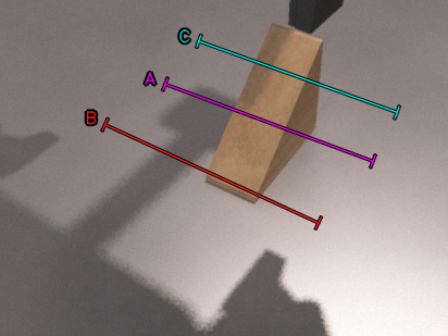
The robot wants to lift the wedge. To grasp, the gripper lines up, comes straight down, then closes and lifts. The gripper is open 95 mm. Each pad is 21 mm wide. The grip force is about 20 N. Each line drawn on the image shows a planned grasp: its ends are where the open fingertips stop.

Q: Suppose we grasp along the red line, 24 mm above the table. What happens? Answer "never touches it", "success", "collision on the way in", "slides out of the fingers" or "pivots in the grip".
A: never touches it
